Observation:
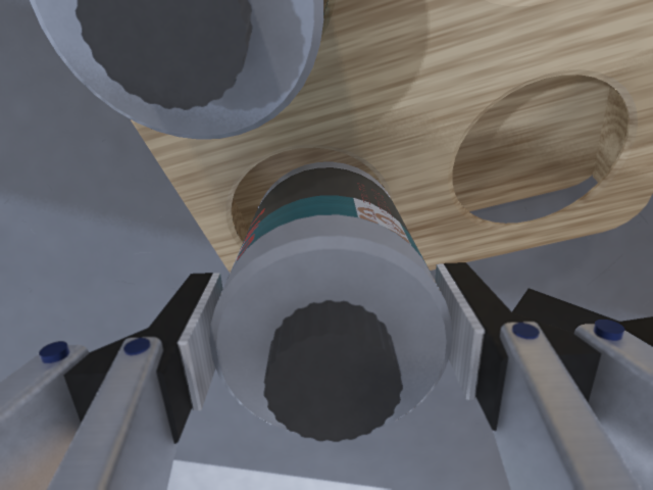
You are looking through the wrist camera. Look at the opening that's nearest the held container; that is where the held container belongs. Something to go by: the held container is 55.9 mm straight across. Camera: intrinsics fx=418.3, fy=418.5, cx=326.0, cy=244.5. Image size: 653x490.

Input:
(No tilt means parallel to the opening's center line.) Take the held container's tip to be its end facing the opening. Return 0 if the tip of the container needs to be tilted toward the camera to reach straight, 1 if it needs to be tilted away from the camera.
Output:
0

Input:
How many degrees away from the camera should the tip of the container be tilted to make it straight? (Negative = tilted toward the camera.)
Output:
-20°

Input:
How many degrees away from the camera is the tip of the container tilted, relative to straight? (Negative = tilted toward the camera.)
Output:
20°

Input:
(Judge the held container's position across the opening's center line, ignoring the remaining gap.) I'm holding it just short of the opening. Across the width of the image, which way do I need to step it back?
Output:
To the left.

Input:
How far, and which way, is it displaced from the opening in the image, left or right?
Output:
6.1 mm right

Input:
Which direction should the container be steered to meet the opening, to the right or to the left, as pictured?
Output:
It should be steered to the left.
